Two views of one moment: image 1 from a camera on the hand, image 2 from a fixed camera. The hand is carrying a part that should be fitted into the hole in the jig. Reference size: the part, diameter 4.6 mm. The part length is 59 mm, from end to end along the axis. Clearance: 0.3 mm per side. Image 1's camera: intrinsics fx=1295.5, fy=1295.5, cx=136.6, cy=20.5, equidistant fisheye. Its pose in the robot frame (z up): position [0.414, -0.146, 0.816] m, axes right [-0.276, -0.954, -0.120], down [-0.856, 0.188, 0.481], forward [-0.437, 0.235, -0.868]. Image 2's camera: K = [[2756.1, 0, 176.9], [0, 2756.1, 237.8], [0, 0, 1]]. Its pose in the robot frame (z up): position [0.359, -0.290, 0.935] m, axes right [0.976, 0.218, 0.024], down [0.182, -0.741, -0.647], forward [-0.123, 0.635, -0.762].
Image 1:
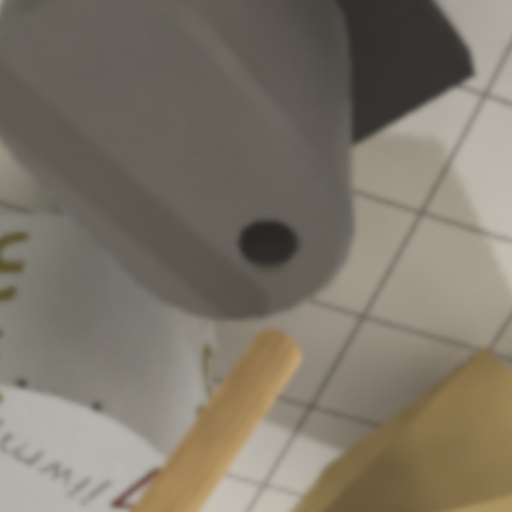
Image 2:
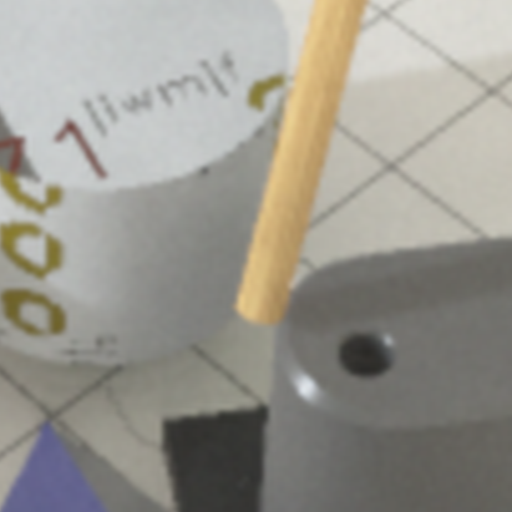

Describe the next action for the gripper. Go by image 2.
Tilt the part's rear end 8° left and 21° towards the camera, pivoting on its tip. Move the part 10.5 mm right and 2.6 mm towards the camera. Then slide it straight in.
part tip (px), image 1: [277, 349]
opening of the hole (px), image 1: [267, 246]
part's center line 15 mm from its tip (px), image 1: [202, 457]
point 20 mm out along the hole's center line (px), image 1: [256, 412]
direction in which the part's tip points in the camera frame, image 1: [0.48, -0.42, 0.76]
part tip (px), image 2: [260, 310]
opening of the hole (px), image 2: [366, 353]
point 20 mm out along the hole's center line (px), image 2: [383, 216]
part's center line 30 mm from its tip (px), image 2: [332, 33]
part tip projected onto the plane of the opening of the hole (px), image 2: [259, 320]
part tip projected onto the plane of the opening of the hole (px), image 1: [277, 337]
